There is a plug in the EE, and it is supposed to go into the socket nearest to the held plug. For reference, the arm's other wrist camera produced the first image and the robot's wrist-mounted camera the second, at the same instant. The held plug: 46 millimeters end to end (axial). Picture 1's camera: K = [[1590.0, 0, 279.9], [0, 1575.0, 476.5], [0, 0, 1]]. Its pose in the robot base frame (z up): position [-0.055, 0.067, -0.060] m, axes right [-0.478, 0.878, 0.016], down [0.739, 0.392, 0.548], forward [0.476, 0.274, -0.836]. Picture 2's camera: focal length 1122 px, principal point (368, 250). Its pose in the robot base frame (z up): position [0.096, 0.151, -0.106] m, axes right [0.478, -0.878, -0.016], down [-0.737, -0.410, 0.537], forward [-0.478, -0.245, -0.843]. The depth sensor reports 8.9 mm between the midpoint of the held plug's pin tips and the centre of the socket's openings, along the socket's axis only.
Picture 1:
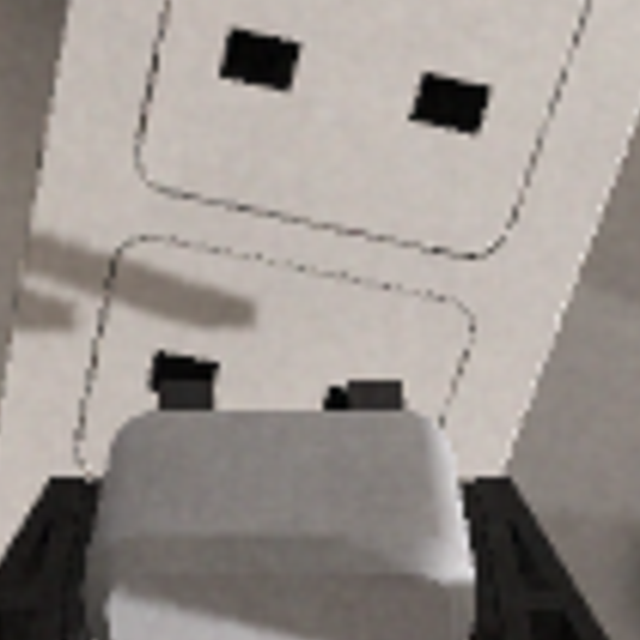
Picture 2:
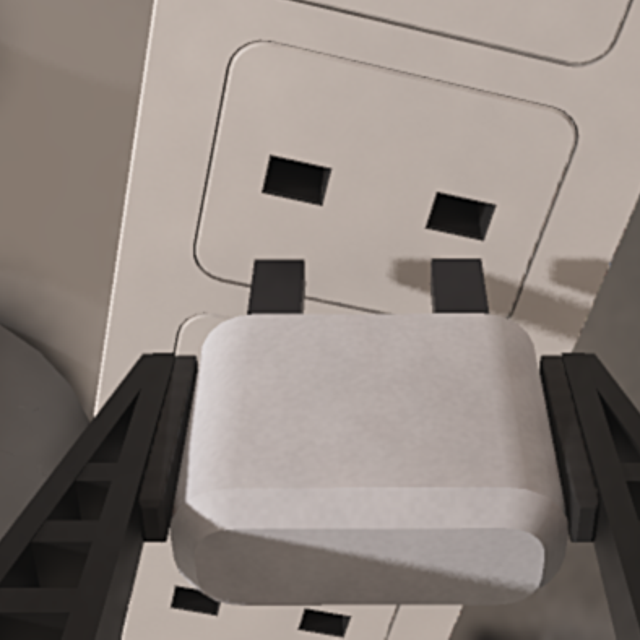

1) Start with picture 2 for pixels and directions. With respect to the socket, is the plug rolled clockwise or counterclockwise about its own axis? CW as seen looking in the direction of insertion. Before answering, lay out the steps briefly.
Across its tip, its midline runs from (255, 269) to (480, 269)
Matched to the socket, that would run from (257, 247) to (475, 290)
So it's rolled about 14° counterclockwise
Answer: Counterclockwise
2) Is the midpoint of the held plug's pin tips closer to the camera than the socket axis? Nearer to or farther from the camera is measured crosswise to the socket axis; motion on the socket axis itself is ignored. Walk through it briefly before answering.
Picture 2: tip at (367, 269), socket at (379, 198)
Picture 1: tip at (281, 394), socket at (269, 393)
Let g be the gap along the axis, d the offset away from picture 2's camera, and s the offset to the right in picture 2
s ≈ -1.2 mm
In picture 2 it looks 8.9 mm out along the axis: 0.5 g + 0.87 d + 0.01 s = 8.9
In picture 1 it looks 0.1 mm out along the axis: 0.5 g - 0.86 d - 0.03 s = 0.1
Solving: g = 8.9 mm, d = 5.1 mm
Answer: No
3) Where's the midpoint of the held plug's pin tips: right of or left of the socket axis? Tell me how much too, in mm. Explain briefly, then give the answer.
Tip at (367, 269), socket at (379, 198)
Gap along the axis ≈ 8.9 mm
Pushed straight in, it lands at (369, 232)
Its miss has a component of 9.4 px left
Scale that way ≈ 7.61 px/mm
Offset = 9.4 / 7.61 = 1.2 mm
Answer: 1.2 mm left
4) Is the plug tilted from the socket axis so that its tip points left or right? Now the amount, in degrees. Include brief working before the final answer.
Tip at (367, 269)
30 mm back along its center line: (368, 440)
If it were straight, that would be at (363, 429)
The difference has a component of 5.9 px right
At about 9.64 px/mm, that's 5.9 / 9.64 = 0.6 mm
Its tail end leans asin(0.6 / 30) = 1° that way, so its tip points left
Answer: 1° left
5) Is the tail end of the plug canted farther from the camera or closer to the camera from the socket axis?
Farther
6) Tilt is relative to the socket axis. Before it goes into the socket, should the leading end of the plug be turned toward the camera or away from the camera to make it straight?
away
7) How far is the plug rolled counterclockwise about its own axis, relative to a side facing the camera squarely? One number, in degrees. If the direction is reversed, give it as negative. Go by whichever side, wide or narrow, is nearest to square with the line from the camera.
0
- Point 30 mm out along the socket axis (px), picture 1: (272, 530)
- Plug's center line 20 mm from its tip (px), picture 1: (280, 478)
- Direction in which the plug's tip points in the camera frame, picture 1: [0.00, -0.50, 0.86]
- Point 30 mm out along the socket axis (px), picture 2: (377, 337)
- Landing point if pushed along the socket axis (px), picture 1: (280, 358)
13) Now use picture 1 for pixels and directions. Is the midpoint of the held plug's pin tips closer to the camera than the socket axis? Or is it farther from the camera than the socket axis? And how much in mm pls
5.1 mm closer
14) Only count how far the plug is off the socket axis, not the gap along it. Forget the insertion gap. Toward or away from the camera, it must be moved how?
Away from the camera
